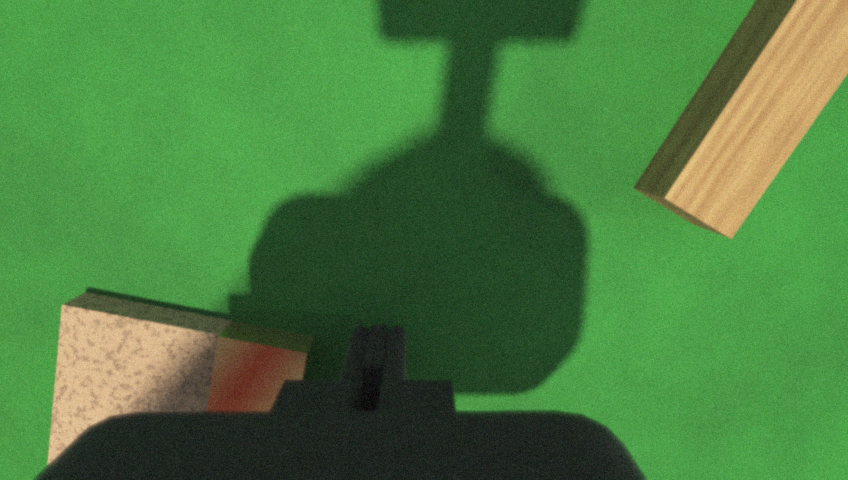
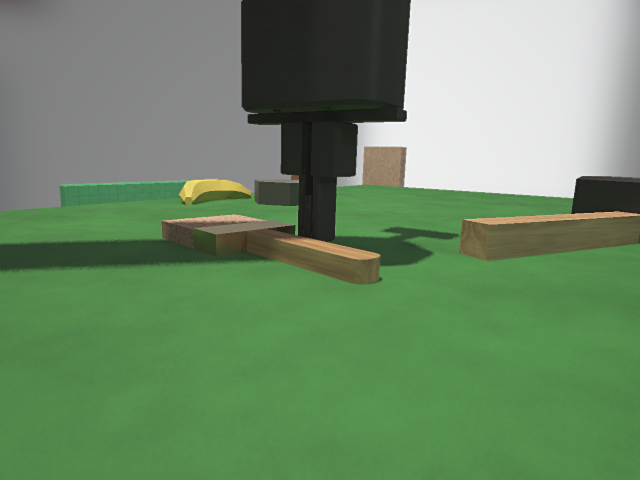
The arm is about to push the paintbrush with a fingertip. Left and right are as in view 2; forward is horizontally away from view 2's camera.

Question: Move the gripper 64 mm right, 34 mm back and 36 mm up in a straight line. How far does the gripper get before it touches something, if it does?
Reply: All the way
